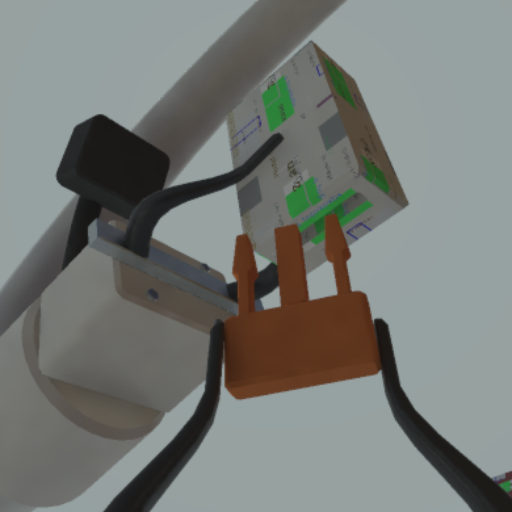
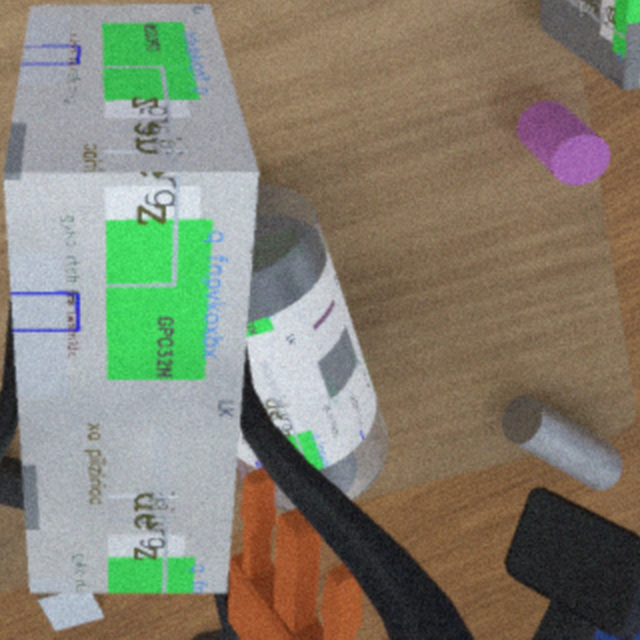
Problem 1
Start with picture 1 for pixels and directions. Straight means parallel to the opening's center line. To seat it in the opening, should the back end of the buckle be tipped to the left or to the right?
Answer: right
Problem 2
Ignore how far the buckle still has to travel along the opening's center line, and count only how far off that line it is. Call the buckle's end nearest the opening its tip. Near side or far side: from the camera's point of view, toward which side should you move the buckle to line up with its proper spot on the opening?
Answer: Far side
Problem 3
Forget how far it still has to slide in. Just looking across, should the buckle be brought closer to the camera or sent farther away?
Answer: farther away
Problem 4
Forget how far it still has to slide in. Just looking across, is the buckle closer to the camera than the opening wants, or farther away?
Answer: closer
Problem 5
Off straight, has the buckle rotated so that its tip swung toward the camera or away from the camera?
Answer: Toward the camera
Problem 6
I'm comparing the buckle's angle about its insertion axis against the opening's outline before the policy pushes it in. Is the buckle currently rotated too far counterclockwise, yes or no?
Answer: No.
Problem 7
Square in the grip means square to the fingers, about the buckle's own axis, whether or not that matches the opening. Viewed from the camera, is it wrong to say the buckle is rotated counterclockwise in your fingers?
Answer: No
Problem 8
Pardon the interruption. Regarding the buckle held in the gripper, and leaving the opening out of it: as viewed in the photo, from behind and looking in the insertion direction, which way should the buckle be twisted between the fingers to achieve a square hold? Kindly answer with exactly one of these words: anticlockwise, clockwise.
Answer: clockwise
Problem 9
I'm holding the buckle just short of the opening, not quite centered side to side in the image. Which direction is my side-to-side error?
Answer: Leftward.
